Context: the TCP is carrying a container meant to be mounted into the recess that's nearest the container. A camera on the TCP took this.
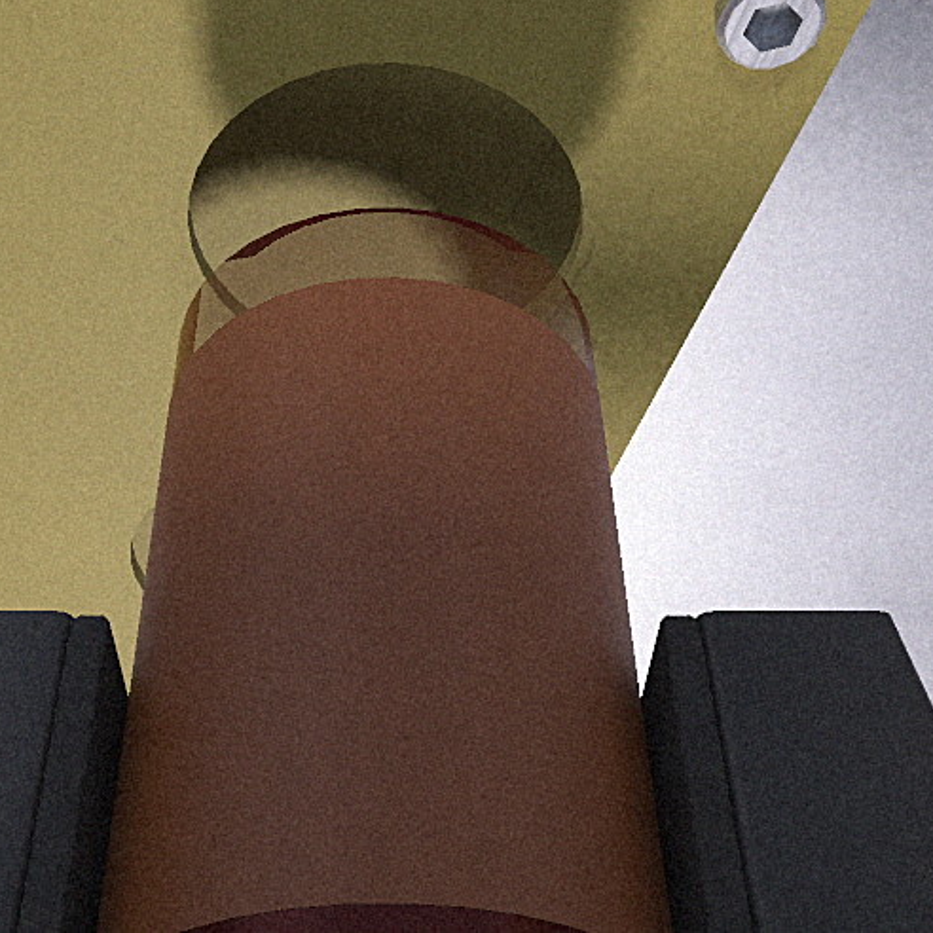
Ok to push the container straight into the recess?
Yes. It's lined up and straight, so push it straight in.
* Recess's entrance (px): [385, 230]
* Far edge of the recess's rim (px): [385, 367]
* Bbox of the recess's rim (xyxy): [187, 63, 582, 367]
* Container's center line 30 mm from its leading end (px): [385, 801]
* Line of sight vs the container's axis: 45 deg
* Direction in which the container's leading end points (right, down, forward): [0.00, -0.74, 0.67]
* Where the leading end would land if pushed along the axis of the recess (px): [385, 236]
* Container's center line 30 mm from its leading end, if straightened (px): [385, 801]
